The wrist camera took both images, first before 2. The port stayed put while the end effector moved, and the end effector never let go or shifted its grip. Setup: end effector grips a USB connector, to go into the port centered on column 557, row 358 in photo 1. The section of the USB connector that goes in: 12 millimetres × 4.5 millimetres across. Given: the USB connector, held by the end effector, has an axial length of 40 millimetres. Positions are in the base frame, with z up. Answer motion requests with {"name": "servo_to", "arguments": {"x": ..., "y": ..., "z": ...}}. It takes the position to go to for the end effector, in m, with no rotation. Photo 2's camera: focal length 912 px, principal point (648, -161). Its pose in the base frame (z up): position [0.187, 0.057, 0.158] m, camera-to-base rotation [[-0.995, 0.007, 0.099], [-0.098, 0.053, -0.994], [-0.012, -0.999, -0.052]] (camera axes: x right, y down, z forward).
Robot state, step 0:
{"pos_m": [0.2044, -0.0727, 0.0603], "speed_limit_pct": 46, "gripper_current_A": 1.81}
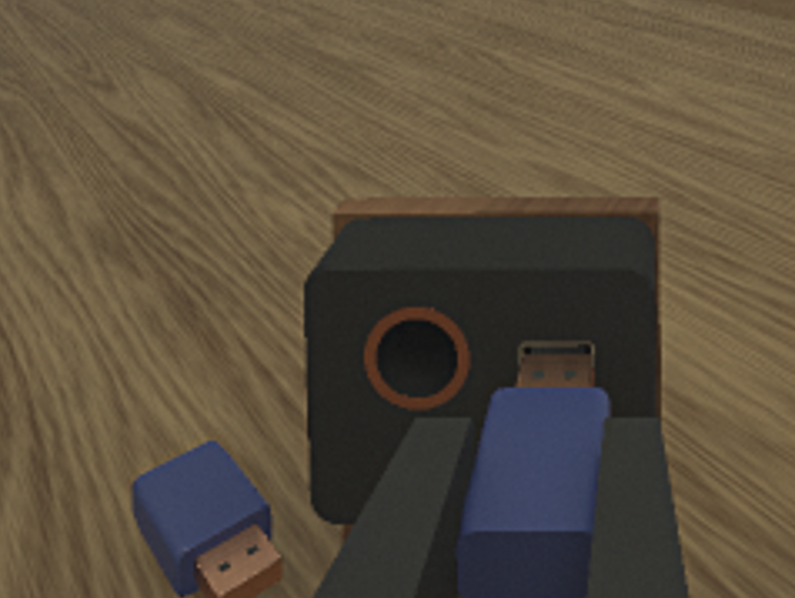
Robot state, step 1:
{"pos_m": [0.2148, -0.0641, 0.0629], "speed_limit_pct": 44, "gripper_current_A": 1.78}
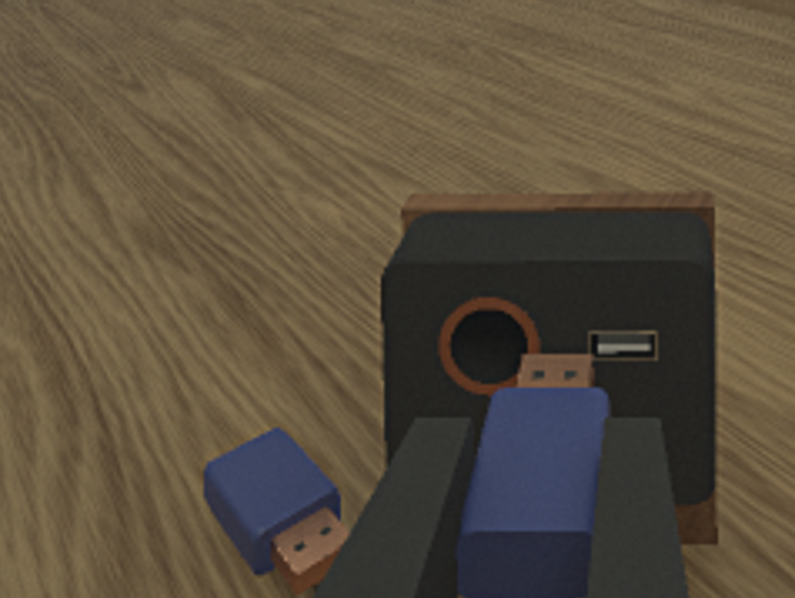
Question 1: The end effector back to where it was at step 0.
{"name": "servo_to", "arguments": {"x": 0.2044, "y": -0.0727, "z": 0.0603}}
